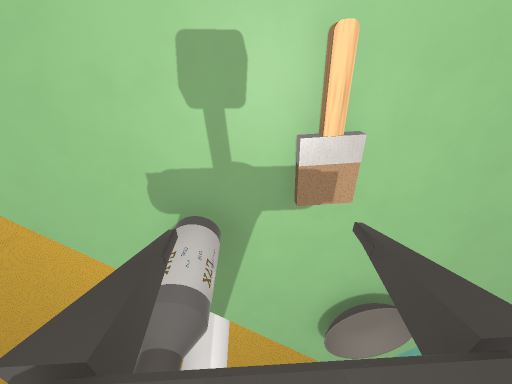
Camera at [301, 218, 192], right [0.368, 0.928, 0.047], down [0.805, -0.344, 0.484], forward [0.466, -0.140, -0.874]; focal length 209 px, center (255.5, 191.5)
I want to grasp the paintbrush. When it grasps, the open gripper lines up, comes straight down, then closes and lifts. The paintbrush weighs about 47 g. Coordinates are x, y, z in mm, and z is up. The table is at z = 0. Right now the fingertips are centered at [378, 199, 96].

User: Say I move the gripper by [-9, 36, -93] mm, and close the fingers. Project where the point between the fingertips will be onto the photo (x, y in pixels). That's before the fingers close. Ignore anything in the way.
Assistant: [290, 145]

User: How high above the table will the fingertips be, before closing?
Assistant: 3 mm

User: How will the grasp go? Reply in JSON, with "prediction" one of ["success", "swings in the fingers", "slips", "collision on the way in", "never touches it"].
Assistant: {"prediction": "collision on the way in"}
